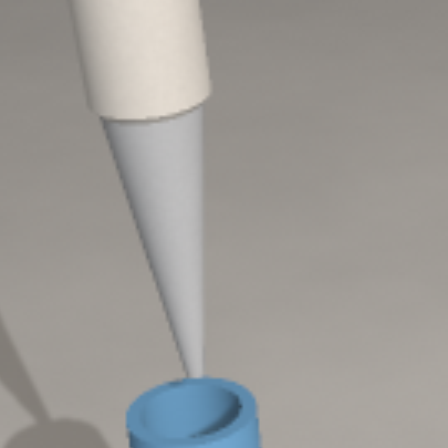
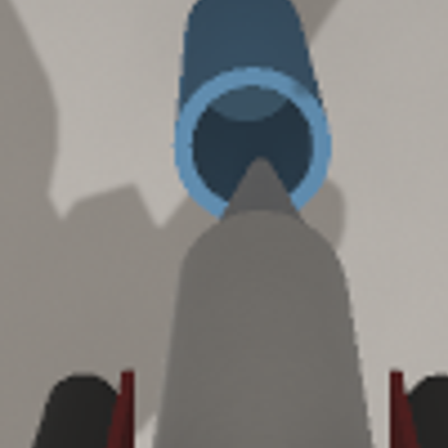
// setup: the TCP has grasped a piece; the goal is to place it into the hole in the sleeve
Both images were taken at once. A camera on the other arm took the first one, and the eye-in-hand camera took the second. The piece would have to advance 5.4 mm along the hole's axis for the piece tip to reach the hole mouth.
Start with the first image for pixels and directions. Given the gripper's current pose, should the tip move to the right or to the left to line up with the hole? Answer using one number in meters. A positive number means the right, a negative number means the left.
-0.0012
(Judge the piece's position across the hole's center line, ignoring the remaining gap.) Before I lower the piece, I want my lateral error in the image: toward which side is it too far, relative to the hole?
The right.
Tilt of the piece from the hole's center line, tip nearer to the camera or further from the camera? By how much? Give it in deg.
0.7° further
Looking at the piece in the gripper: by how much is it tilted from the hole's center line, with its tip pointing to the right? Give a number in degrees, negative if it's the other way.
1.4
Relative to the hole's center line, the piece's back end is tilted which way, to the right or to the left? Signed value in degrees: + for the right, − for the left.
-1.4
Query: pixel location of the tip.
[195, 373]
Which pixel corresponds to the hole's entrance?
[191, 410]
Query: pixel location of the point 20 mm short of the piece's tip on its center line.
[171, 231]
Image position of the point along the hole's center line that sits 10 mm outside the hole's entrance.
[181, 343]
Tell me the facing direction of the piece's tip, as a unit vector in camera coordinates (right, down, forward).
[0.07, 0.83, 0.55]
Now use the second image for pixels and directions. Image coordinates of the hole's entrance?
[252, 146]
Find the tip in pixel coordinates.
[260, 170]
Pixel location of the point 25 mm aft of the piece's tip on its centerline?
[261, 249]
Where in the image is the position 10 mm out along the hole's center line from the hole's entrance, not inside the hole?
[254, 173]
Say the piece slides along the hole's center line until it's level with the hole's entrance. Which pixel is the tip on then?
[259, 155]
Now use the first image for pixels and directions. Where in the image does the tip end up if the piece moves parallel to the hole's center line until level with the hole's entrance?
[200, 409]
